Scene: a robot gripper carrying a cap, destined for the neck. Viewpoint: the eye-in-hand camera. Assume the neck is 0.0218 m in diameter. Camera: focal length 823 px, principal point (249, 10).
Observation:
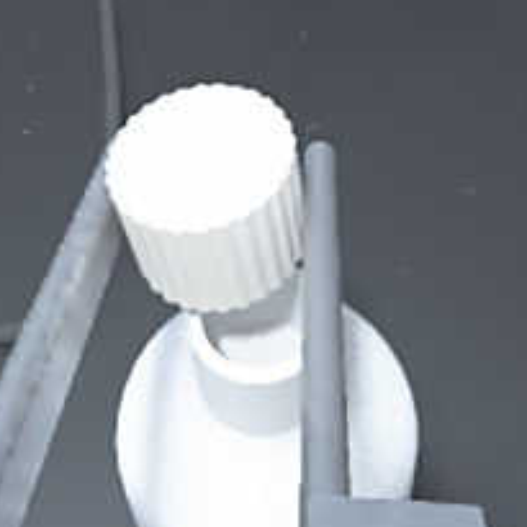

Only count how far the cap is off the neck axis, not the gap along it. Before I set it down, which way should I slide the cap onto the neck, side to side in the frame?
Right

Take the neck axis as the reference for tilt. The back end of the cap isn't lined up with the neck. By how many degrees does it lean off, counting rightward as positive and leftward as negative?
-5°

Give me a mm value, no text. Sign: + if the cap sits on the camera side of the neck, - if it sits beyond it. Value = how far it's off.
-11

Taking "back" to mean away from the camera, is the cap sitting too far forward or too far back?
too far back
